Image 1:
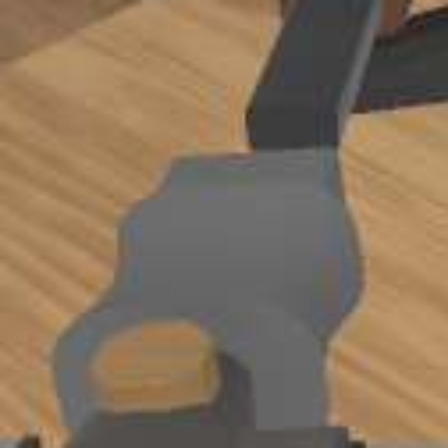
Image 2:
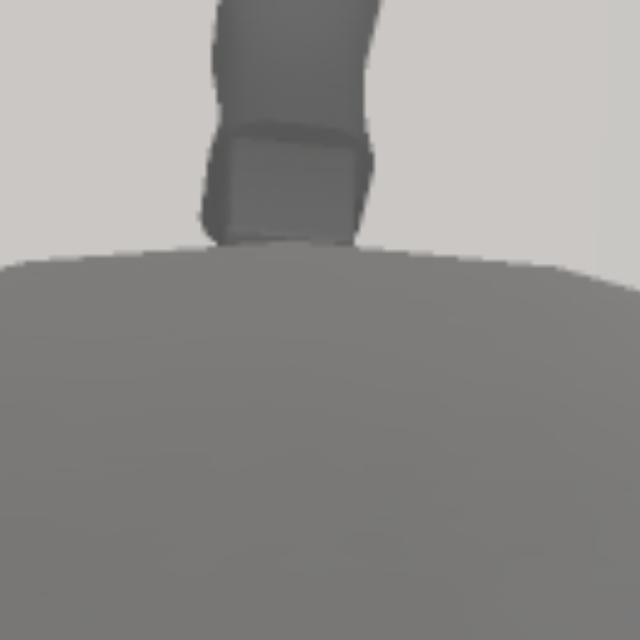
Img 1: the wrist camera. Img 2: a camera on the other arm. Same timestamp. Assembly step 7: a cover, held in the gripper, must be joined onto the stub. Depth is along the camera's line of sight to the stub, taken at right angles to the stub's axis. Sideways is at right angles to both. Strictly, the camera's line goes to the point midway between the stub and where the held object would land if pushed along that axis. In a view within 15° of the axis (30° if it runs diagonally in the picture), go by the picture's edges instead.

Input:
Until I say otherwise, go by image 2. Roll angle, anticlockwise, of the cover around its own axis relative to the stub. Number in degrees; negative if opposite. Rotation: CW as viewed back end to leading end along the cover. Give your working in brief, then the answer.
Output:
Across its leading end, its midline runs from (218, 277) to (343, 289)
Matched to the stub, that would run from (218, 280) to (343, 286)
So it's rolled about 5° anticlockwise
=> 5
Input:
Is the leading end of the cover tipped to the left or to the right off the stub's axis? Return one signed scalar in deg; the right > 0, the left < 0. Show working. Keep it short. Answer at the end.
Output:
Leading end at (280, 283)
20 mm back along its center line: (291, 75)
If it were straight, that would be at (280, 76)
The difference has a component of 11.3 px to the right
At about 12.17 px/mm, that's 11.3 / 12.17 = 0.9 mm
Its back end leans asin(0.9 / 20) = 3° that way, so its leading end points to the left
=> -3
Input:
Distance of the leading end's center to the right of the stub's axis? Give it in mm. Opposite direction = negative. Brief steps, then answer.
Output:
Leading end at (280, 283), stub at (282, 411)
Gap along the axis ≈ 11.6 mm
Pushed straight on, it lands at (281, 412)
Its miss has a component of 1.3 px to the left
Scale that way ≈ 13.01 px/mm
Offset = 1.3 / 13.01 = 0.1 mm
=> -0.1
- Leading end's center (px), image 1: (264, 204)
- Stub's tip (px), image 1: (292, 129)
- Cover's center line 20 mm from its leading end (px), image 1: (206, 351)
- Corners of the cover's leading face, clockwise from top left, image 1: (171, 155), (338, 144), (354, 253), (192, 263)
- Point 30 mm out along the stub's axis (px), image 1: (210, 347)
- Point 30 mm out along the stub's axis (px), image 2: (281, 91)
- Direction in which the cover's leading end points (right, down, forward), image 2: [-0.05, 0.93, -0.36]
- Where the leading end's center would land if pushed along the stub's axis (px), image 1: (291, 130)
